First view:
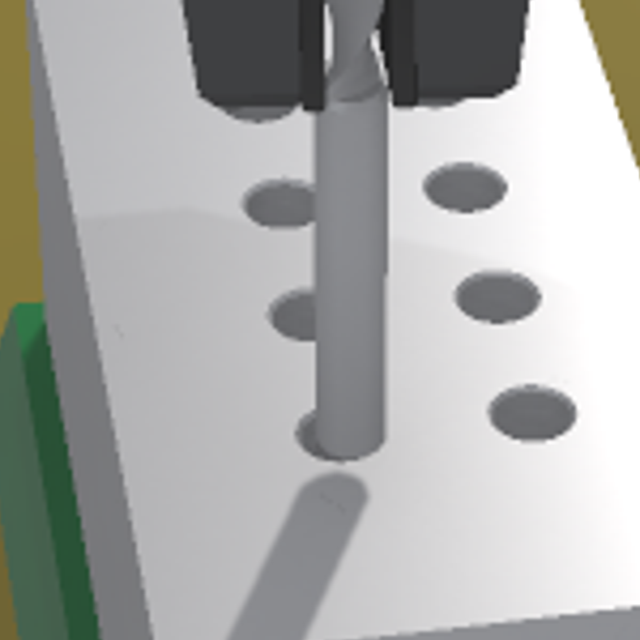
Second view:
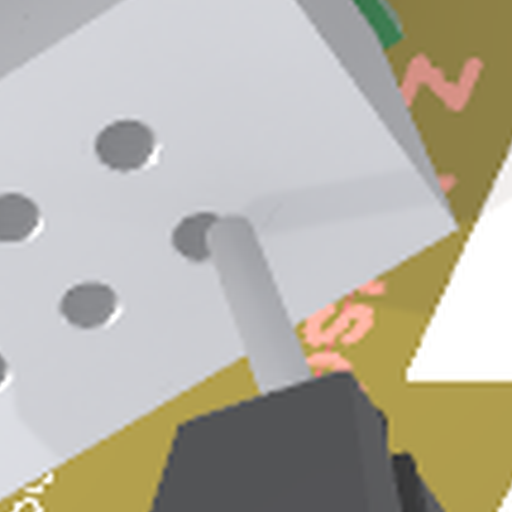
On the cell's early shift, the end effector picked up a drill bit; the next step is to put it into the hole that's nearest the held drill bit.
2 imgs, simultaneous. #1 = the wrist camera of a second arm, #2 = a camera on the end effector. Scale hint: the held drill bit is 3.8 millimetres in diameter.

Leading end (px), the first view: (351,439)
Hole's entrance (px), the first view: (341,432)
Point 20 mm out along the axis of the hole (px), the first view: (338,140)
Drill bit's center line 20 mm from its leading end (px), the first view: (350,161)
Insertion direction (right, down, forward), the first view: [-0.11, 0.77, 0.63]
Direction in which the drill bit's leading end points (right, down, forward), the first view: [-0.12, 0.72, 0.68]
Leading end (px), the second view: (228,232)
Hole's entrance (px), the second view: (202,238)
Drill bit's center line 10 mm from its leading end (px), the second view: (258,309)
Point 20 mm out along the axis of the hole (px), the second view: (241,411)
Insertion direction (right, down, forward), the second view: [-0.15, -0.54, 0.83]
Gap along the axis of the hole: 1.4 mm
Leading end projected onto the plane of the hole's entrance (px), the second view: (226,222)
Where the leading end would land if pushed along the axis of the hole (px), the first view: (351,459)
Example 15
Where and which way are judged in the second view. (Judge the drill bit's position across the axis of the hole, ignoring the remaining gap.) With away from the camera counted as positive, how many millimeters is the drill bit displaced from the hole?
-1.0 mm
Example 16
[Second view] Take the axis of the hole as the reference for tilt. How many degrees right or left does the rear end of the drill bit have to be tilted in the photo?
4.1° left.
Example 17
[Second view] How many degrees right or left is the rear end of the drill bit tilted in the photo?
4.1° right.
